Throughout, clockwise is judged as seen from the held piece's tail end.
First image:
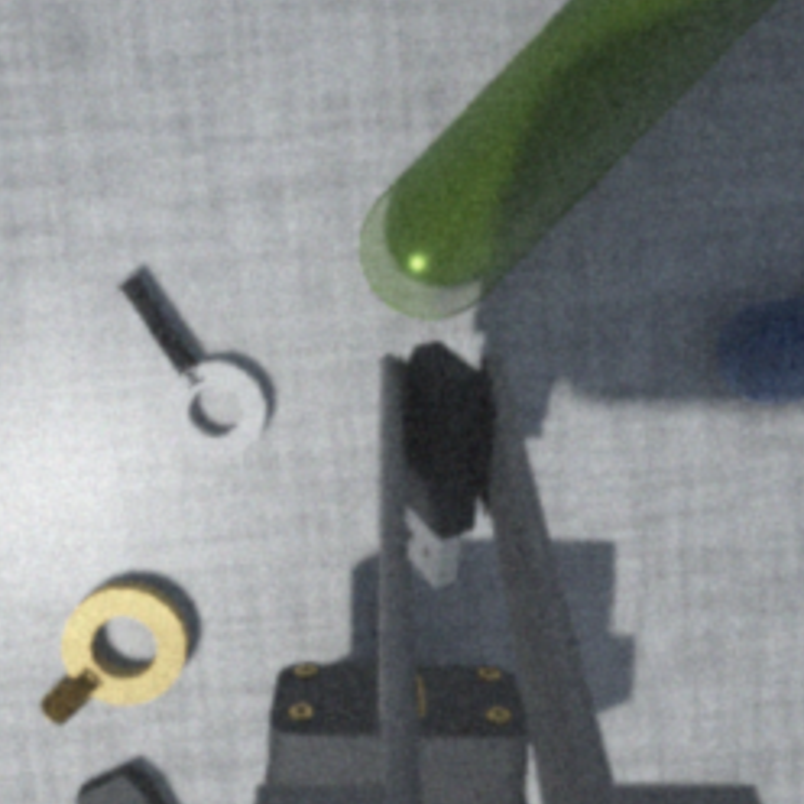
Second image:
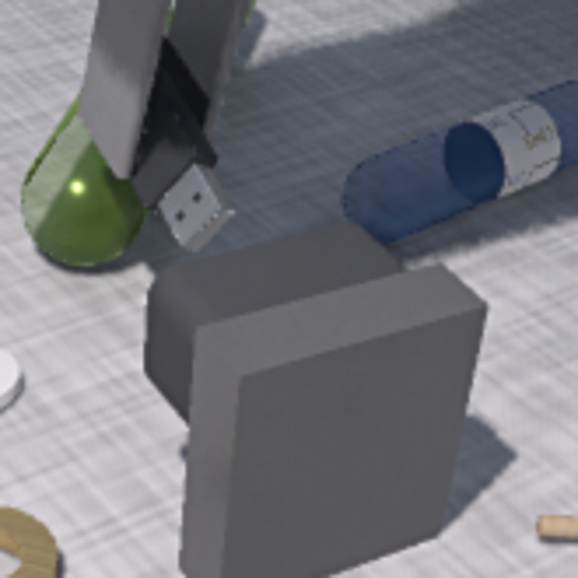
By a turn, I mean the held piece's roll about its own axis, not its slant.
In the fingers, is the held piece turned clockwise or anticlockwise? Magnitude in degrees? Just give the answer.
Anticlockwise, 29 degrees
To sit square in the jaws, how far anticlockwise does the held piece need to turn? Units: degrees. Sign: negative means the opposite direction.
-29
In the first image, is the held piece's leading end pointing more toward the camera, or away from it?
Away
